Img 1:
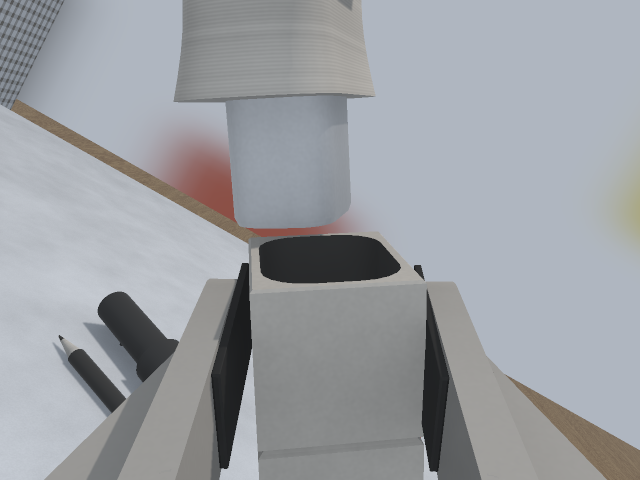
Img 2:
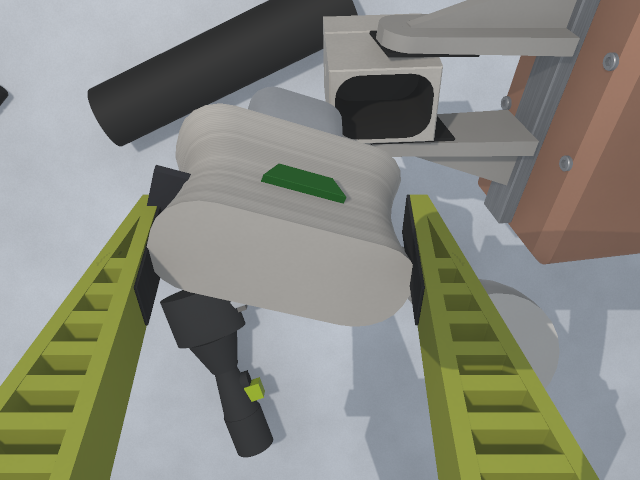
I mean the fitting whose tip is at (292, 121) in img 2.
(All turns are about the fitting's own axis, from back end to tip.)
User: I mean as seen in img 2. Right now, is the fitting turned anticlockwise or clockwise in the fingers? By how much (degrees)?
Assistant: 19° clockwise

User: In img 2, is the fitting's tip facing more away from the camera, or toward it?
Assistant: away
